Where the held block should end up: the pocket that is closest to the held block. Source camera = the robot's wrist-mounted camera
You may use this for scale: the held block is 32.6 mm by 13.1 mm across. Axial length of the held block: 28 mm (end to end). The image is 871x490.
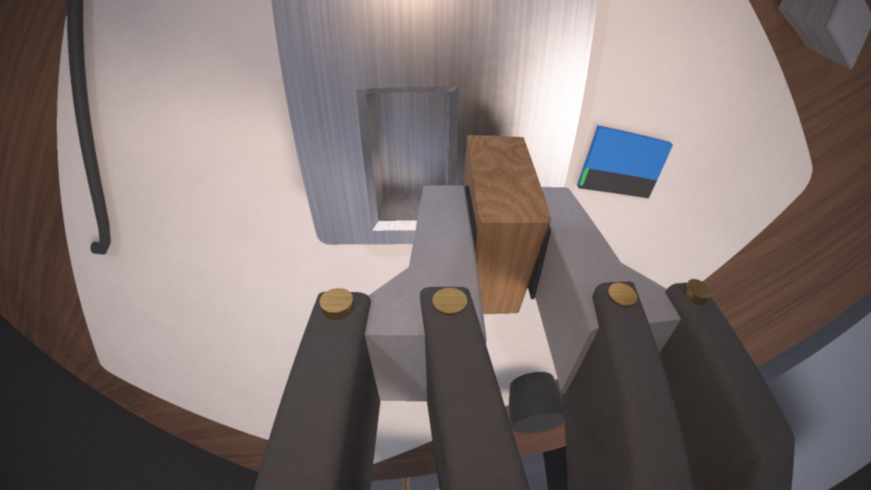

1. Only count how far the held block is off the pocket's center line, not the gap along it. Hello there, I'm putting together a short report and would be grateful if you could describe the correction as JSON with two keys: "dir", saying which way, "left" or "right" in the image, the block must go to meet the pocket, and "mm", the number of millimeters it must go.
{"dir": "left", "mm": 20.0}
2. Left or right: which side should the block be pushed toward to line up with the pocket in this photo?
left
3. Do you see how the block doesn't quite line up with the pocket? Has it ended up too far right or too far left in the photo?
It's ended up too far right.
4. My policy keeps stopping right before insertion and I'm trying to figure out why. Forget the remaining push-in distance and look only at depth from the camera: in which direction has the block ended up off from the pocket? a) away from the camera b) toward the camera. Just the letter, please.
a
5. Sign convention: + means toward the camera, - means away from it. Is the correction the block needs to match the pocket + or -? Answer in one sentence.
The correction is +.
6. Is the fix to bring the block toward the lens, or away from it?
Toward the lens, 4.0 mm.
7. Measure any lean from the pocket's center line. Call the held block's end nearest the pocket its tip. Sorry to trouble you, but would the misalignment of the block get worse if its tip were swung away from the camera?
No
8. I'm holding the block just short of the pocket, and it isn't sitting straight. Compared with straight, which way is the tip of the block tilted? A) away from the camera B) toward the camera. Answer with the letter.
B
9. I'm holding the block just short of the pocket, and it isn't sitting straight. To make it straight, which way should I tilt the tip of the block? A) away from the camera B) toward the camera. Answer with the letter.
A
